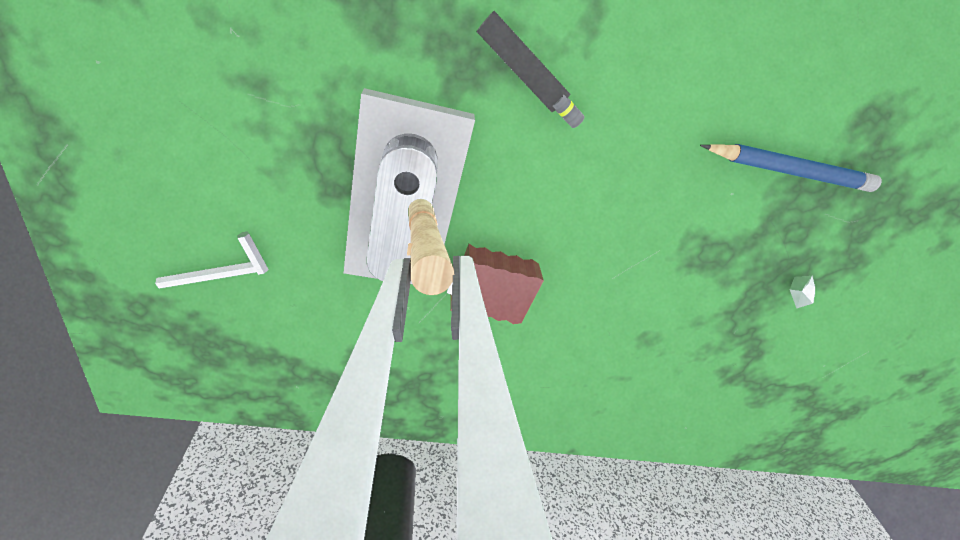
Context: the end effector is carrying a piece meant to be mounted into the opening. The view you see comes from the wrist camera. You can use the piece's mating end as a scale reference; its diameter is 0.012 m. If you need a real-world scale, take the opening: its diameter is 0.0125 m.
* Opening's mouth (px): (406, 183)
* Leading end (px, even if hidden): (420, 210)
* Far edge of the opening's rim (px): (405, 194)
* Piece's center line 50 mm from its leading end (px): (428, 251)
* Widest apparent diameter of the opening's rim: 25 px
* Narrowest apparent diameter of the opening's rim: 22 px
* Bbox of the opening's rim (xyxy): [394, 172, 419, 194]
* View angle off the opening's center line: 26°
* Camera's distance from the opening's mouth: 24.0 cm
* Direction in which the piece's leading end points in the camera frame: [-0.16, -0.42, 0.90]
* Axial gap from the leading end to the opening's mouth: 27 mm
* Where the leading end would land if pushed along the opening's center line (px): (423, 184)
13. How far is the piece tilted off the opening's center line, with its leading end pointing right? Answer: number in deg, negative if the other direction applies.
-4
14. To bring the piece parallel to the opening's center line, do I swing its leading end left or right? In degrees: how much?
Right, 4°
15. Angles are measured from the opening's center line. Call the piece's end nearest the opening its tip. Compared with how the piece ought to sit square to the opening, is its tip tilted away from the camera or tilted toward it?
Away from the camera
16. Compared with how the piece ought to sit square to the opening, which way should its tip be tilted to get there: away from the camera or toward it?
Toward it
